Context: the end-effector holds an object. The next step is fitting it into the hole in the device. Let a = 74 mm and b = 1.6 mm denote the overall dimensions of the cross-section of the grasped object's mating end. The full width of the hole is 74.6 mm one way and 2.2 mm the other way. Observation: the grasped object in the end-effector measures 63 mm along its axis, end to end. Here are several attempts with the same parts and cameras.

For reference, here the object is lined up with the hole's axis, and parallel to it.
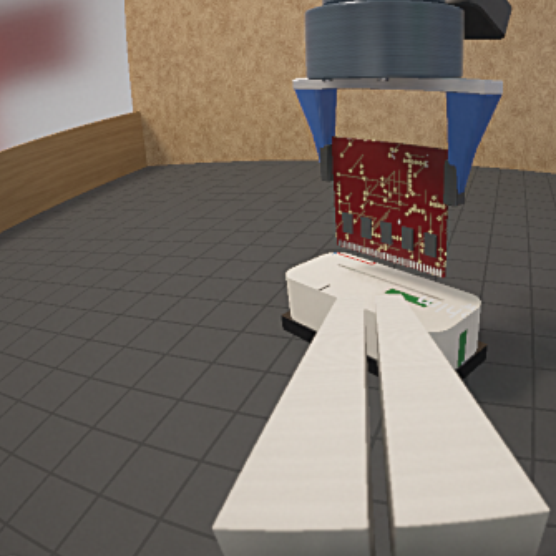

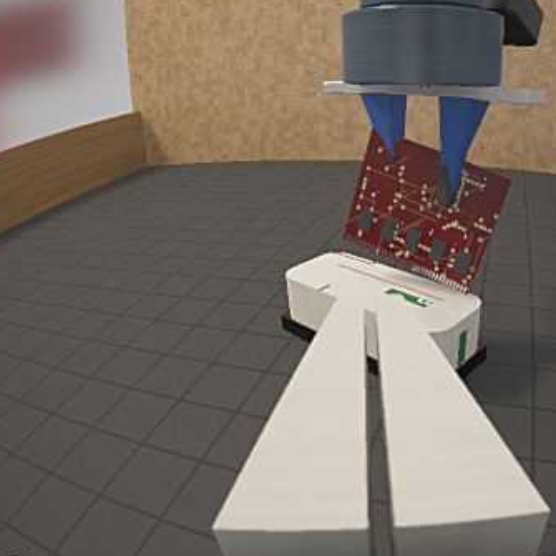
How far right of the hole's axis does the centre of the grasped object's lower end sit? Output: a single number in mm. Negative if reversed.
+8.8
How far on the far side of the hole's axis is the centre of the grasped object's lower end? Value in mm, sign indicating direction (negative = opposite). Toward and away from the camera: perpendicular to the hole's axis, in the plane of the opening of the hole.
-5.0
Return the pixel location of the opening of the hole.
(387, 281)
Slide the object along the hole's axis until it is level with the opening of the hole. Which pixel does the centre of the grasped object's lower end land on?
(403, 285)

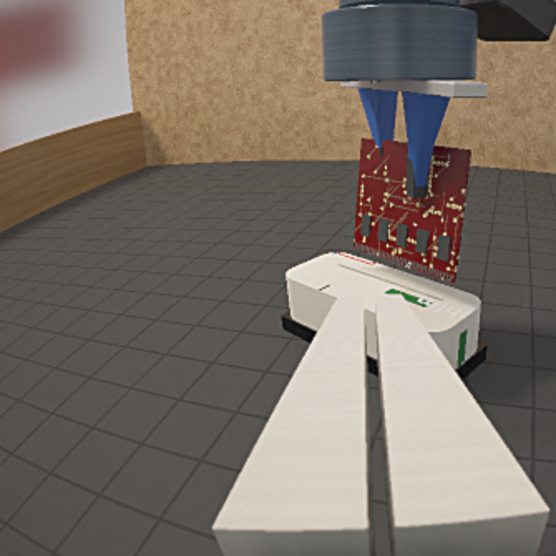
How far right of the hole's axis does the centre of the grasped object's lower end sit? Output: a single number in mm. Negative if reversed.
+6.8
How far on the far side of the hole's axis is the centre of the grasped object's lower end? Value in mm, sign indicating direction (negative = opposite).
-5.3
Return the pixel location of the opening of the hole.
(387, 281)
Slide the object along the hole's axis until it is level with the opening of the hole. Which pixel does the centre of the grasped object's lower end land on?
(399, 285)
